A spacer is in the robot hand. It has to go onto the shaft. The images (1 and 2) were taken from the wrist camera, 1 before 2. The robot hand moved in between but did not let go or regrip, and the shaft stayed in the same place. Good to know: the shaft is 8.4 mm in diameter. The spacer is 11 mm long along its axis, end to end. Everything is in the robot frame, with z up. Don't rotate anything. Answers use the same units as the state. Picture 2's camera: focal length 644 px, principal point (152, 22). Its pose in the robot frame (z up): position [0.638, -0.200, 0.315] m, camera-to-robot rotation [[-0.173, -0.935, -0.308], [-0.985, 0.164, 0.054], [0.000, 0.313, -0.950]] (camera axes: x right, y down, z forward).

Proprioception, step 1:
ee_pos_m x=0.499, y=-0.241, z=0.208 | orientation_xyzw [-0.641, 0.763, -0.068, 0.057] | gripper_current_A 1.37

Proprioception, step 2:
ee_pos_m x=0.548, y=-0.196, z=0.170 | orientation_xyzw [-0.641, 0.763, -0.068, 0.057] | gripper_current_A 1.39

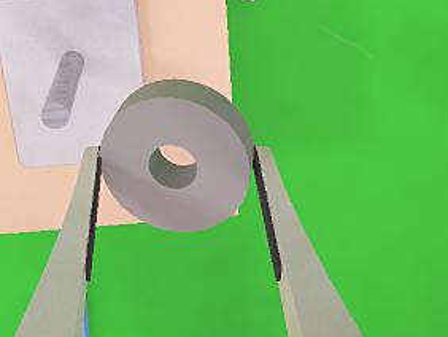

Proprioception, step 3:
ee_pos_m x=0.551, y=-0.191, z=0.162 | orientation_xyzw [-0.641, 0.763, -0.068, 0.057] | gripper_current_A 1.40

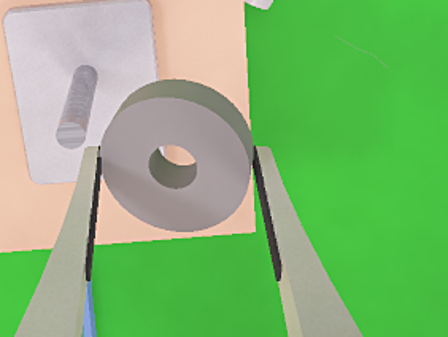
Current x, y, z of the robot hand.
x=0.551, y=-0.191, z=0.162

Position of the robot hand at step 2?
x=0.548, y=-0.196, z=0.170

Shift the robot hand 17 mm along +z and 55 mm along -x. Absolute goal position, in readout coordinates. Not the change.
x=0.496, y=-0.191, z=0.179
